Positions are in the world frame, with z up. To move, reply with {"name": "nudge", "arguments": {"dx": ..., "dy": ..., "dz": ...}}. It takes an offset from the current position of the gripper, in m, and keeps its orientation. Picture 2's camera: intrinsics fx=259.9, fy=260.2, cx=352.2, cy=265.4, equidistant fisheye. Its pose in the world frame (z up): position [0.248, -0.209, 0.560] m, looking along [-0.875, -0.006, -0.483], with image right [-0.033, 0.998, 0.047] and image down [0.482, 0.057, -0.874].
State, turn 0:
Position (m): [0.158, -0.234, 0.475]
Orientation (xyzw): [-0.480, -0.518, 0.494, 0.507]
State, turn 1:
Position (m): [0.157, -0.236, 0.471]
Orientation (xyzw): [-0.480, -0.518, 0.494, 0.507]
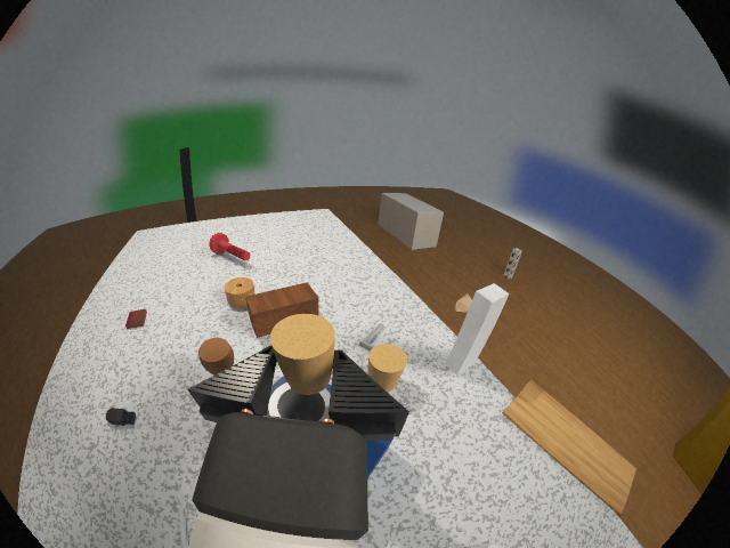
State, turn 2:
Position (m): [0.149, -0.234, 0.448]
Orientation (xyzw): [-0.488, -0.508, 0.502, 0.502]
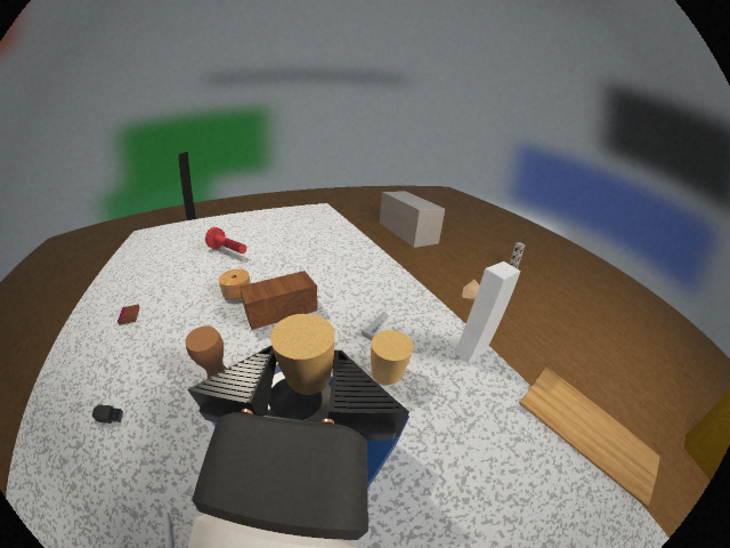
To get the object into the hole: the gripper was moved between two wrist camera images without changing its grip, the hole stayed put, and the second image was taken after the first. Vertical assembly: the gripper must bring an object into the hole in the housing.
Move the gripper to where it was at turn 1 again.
{"name": "nudge", "arguments": {"dx": 0.008, "dy": -0.002, "dz": 0.023}}
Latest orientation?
[-0.488, -0.508, 0.502, 0.502]
